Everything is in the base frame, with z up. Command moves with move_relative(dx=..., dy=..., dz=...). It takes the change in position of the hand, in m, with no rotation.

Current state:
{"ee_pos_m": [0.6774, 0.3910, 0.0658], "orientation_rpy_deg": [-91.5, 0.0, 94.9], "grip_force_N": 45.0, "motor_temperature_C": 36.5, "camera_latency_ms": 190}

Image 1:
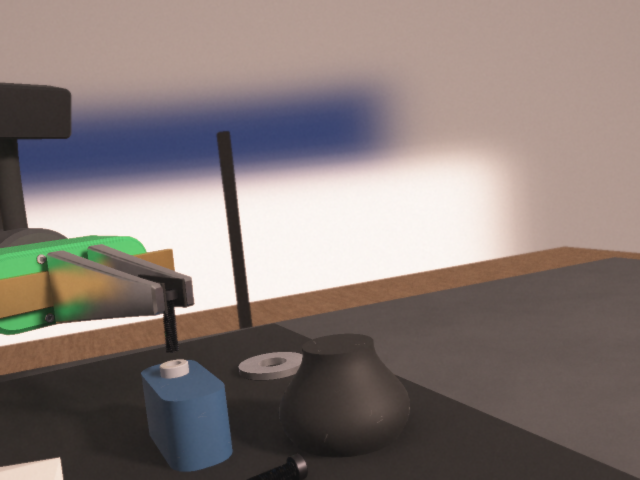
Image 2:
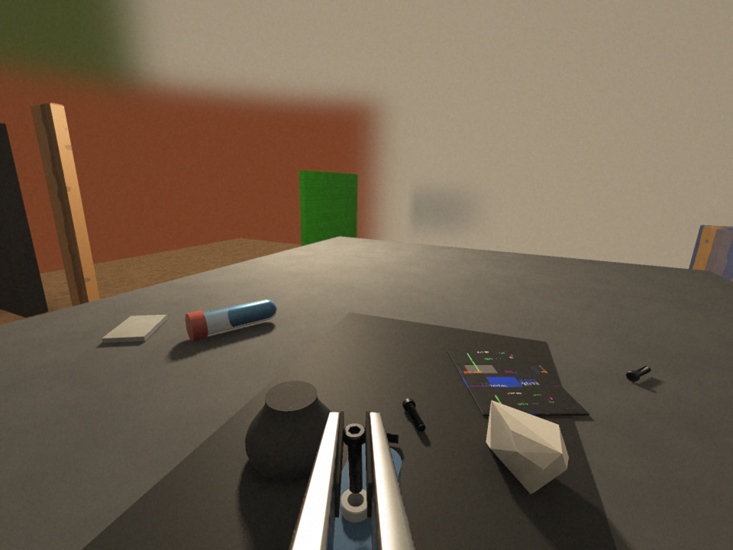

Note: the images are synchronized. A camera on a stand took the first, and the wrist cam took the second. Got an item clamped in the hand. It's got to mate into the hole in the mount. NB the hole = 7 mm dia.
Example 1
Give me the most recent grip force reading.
45.0 N
